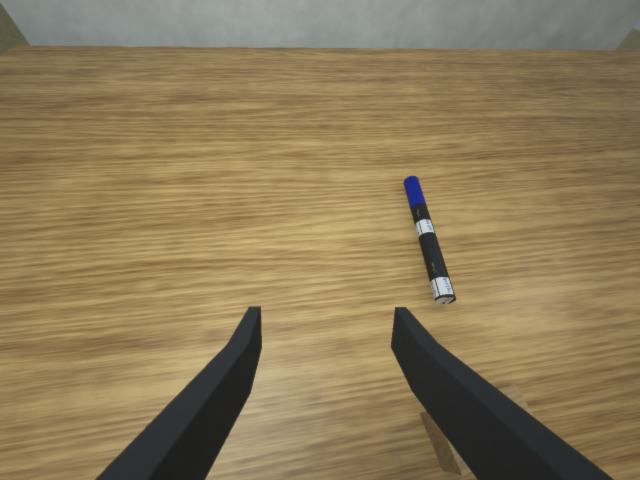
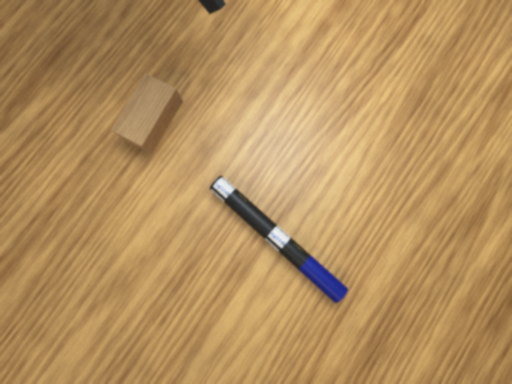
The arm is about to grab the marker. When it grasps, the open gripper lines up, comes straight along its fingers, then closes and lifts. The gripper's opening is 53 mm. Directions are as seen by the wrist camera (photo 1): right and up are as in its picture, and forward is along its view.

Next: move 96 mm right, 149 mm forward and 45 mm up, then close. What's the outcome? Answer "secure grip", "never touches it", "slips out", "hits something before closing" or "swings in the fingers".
secure grip
